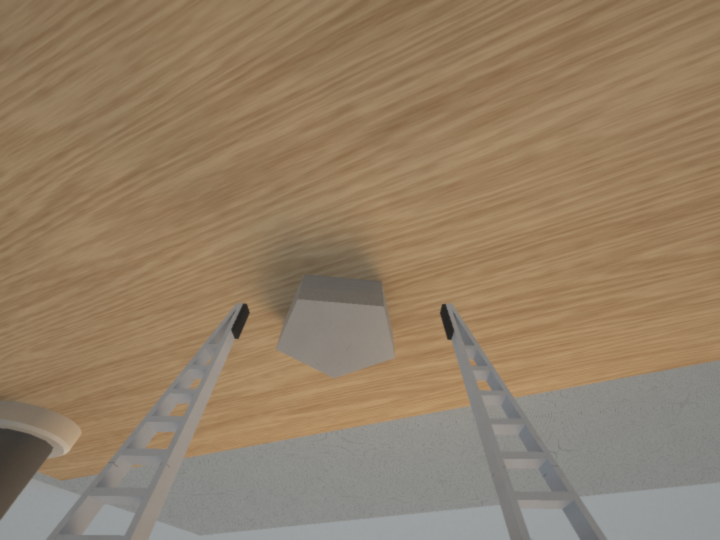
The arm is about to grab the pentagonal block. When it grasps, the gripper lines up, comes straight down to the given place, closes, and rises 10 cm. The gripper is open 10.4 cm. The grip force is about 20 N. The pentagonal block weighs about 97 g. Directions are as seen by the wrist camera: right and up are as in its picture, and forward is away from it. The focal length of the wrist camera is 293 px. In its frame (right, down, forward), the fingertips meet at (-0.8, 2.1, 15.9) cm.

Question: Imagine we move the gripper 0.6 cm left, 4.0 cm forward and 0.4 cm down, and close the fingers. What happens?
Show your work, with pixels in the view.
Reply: Open fingertips: (262, 306) and (415, 307)
Their height above the table: 0.8 cm
Way in: clear.
The fingers overlap it by 1.6 cm from their tips.
Width at the pads: 6.6 cm
Once gripped, the pads press on it about 20° from head-on.
Weight: about 97 g
Center of mass: (338, 327), 1.6 cm horizontally from the middle of where it's gripped
The pads can hold that.
Answer: It's held firmly, and lifts cleanly.
